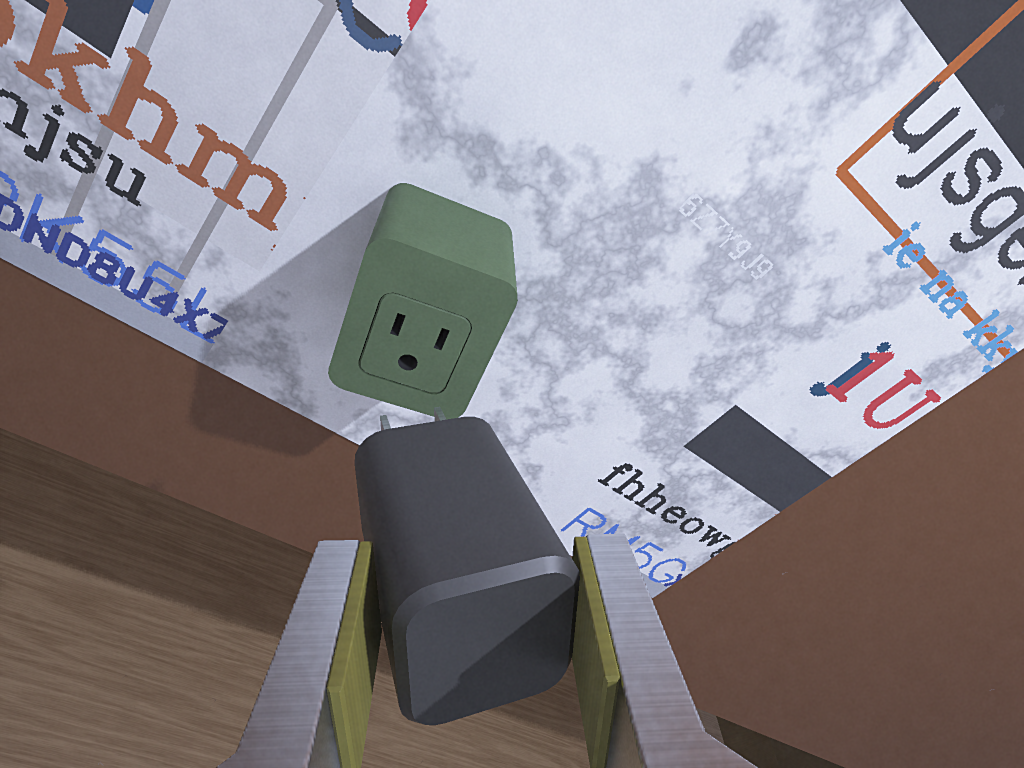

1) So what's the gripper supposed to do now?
Tilt the held power plug's tail end 16 degrees to the left and 12 degrees away from the viewer, pivoting on its leading end. Roll it 20 degrees clockwise, as seen from its tail end. Shift the held power plug 3.2 mm to the left and 3.8 mm toward the viewer. Then slide it straight in.

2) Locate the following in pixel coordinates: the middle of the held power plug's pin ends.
(411, 440)

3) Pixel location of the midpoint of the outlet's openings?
(414, 346)

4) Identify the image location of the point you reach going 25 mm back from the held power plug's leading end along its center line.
(436, 503)

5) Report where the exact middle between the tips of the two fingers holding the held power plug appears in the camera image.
(474, 584)

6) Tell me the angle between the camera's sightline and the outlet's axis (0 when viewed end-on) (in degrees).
33

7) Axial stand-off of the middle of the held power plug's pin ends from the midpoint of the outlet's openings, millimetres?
34.9 mm

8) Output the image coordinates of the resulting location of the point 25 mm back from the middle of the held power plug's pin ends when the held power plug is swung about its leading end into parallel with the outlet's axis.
(400, 520)

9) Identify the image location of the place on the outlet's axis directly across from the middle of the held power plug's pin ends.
(400, 426)

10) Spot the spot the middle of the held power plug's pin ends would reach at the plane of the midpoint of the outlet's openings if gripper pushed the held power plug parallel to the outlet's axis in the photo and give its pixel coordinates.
(423, 359)

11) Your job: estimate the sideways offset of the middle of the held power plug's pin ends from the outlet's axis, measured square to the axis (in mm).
4.9
